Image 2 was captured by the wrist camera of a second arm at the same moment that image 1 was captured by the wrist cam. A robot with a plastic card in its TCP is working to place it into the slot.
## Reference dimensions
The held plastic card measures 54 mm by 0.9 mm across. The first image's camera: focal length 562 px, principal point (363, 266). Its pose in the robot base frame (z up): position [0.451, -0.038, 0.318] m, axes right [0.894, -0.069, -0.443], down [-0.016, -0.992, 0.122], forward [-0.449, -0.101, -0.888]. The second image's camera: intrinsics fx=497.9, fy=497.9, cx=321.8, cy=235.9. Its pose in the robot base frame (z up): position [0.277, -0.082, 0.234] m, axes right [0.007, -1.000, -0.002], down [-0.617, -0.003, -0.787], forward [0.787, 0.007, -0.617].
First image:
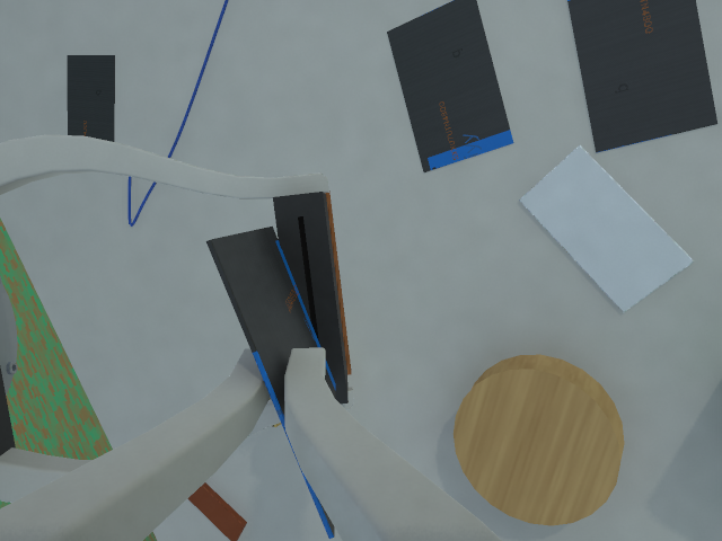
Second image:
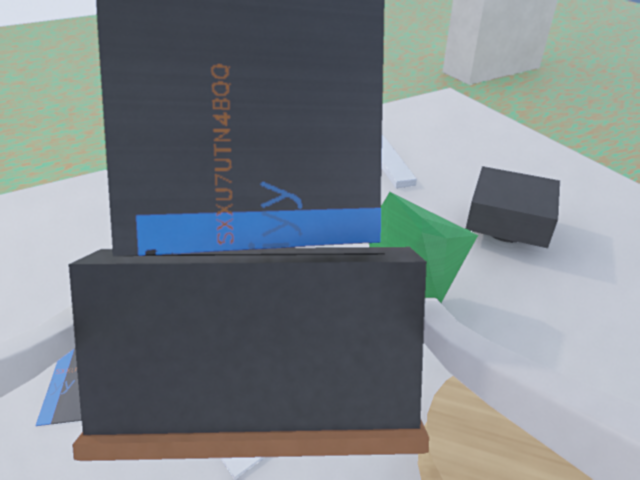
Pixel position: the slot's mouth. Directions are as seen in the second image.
(253, 254)
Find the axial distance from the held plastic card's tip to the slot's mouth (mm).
1.7 mm
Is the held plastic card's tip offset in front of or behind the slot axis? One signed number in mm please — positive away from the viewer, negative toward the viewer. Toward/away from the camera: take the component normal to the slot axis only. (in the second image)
-2.6
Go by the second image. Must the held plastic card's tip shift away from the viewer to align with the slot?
yes
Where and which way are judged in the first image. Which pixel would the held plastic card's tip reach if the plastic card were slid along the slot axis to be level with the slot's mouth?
(303, 305)
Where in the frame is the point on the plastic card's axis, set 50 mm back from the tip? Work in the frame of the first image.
(290, 343)
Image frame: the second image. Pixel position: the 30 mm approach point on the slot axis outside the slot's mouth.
(250, 106)
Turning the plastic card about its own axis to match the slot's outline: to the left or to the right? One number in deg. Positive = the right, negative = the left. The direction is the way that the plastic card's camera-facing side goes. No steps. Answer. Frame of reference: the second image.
-14
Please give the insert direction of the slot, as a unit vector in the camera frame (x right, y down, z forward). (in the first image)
[-0.04, -0.10, 0.99]
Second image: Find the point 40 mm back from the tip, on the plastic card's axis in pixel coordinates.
(251, 42)
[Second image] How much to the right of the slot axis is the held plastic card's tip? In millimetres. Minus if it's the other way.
0.5
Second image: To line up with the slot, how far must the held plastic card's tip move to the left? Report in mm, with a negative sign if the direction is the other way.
0.5
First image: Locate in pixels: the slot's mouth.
(311, 302)
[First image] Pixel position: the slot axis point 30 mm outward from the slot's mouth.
(305, 320)
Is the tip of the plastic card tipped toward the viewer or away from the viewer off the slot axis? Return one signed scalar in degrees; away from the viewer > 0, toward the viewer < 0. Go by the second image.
-1
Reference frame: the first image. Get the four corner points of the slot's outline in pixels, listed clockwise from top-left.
(297, 218), (303, 218), (324, 383), (318, 384)
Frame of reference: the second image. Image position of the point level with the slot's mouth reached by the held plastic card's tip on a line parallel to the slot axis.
(256, 257)
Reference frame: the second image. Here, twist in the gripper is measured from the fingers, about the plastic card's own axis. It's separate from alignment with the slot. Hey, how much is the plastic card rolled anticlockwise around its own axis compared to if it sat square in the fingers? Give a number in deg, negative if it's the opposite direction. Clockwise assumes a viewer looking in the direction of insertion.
21
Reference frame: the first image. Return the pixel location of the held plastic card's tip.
(303, 306)
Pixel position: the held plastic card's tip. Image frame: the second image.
(256, 249)
